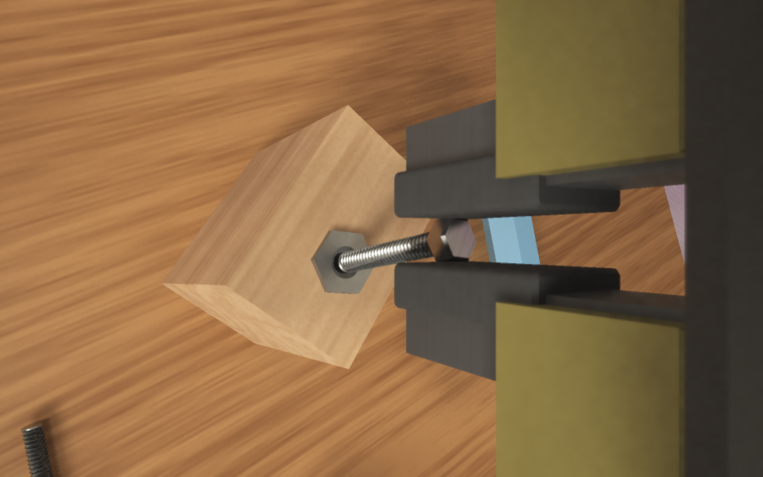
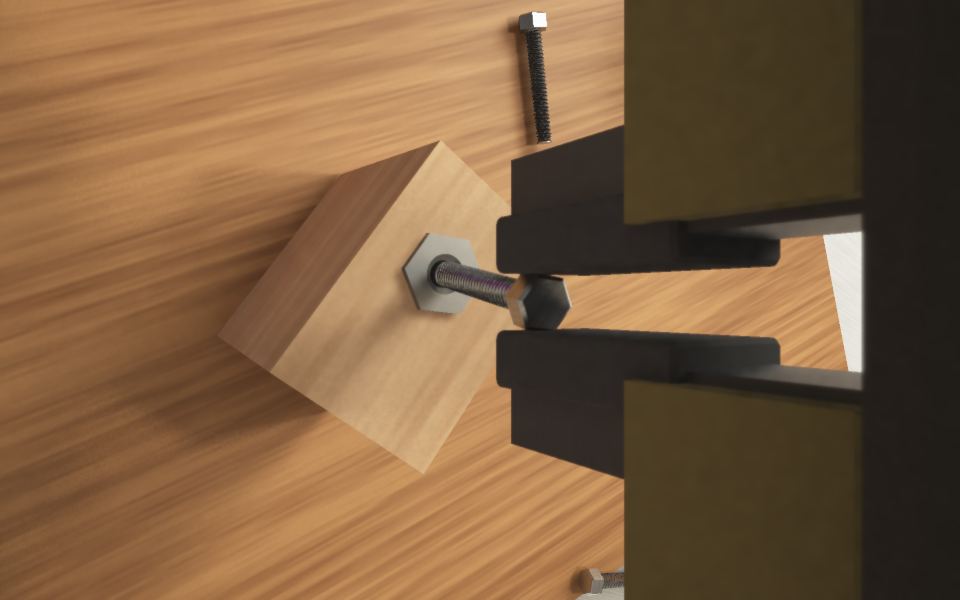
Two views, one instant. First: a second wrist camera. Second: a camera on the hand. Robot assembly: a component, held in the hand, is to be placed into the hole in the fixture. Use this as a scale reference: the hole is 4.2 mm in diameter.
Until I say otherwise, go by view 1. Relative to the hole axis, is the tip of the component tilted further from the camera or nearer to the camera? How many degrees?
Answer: Nearer, 4°
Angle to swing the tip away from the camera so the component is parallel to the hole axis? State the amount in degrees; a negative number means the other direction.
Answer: +4
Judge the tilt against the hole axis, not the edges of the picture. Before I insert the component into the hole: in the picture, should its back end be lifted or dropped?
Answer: Dropped
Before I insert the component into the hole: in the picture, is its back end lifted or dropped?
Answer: Lifted
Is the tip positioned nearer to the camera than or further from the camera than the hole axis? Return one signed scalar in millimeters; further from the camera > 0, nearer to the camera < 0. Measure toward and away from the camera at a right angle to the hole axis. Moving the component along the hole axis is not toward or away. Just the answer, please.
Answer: 0.0
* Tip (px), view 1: (346, 262)
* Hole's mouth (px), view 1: (345, 262)
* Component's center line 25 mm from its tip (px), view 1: (437, 243)
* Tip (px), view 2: (446, 274)
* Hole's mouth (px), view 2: (445, 274)
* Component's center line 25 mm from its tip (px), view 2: (525, 298)
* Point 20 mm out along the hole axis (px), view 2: (515, 277)
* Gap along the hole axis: 0.3 mm
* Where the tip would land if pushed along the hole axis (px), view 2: (445, 274)
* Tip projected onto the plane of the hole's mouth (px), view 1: (345, 262)
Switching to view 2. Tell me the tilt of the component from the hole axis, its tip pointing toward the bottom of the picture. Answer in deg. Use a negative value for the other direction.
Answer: -5
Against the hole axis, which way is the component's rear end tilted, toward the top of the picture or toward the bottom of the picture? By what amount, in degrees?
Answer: Down, 5°
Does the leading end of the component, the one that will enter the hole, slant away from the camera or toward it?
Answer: away
